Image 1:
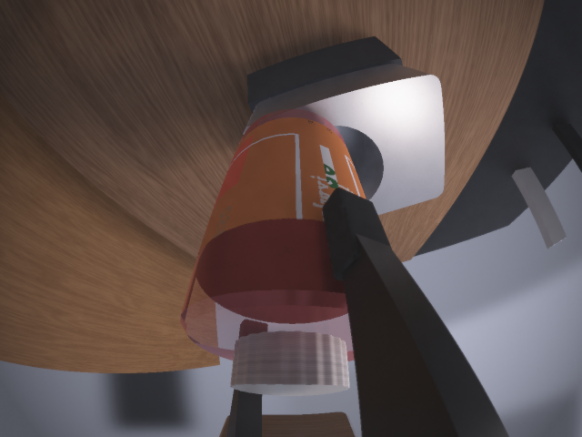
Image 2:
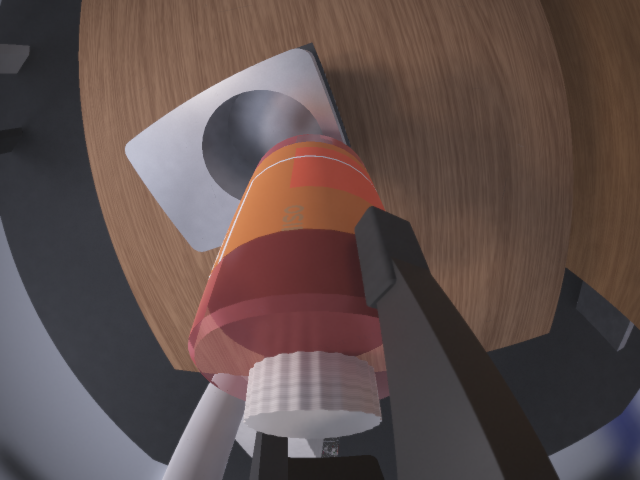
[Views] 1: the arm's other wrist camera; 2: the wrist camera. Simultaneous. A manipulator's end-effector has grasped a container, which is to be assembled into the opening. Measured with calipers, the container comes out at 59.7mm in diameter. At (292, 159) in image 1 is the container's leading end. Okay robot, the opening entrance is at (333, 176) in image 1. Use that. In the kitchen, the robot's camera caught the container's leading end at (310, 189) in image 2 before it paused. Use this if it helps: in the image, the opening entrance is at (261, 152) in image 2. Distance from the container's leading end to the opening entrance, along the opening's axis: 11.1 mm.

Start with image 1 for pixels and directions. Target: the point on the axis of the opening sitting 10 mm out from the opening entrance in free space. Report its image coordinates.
(335, 184)
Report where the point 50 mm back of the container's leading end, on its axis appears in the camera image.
(291, 224)
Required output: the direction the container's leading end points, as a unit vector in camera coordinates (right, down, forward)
[0.01, -0.69, 0.73]
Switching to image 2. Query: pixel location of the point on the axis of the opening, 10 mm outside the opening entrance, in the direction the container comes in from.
(257, 160)
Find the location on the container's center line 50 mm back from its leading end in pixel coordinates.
(310, 252)
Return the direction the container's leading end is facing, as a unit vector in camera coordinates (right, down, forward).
[-0.03, -0.60, 0.80]
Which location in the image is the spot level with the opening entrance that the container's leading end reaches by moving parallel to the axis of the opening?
(311, 179)
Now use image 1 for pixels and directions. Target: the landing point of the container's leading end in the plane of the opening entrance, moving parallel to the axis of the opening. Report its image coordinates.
(291, 151)
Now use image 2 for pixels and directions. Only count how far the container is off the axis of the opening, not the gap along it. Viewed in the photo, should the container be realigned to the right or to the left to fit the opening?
Left
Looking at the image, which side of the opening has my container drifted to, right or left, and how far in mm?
Right, 29.8 mm
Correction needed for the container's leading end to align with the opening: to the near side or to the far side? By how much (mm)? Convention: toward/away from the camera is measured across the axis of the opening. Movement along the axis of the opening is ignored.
near side, 8.8 mm
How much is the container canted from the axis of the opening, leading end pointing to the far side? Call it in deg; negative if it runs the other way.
3
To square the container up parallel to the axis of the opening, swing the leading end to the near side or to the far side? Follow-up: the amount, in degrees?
near side, 3 degrees
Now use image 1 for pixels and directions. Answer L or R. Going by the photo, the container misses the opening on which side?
L
